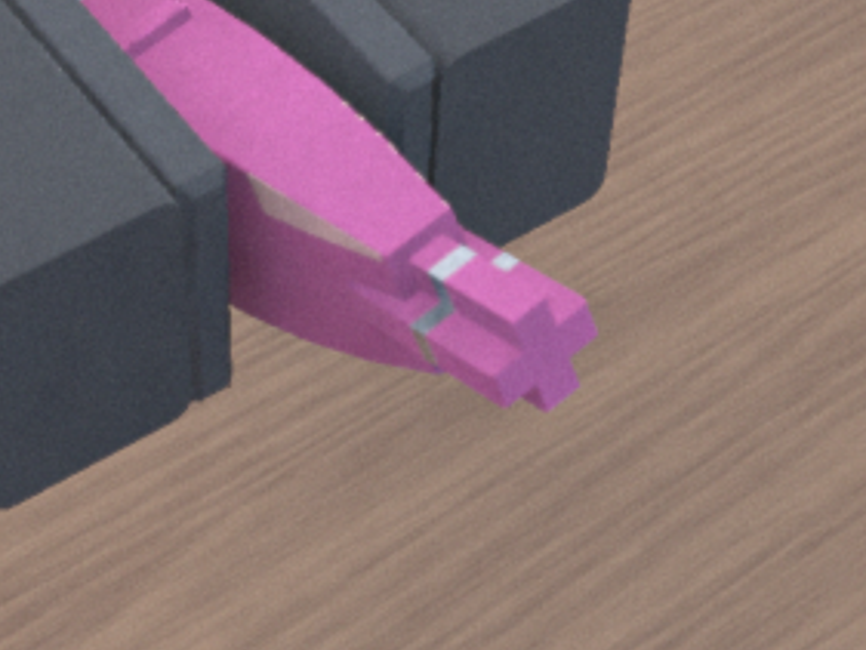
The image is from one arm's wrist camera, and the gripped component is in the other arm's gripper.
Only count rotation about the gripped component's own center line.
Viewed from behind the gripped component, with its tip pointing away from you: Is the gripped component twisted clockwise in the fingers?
Yes

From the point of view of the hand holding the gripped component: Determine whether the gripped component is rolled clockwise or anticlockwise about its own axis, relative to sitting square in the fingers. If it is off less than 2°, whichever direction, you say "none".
Clockwise

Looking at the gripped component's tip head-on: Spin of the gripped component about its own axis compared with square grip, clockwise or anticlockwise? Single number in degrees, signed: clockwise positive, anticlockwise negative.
-10

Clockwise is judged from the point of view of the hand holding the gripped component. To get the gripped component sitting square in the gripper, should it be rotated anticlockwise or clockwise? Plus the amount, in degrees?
10° anticlockwise
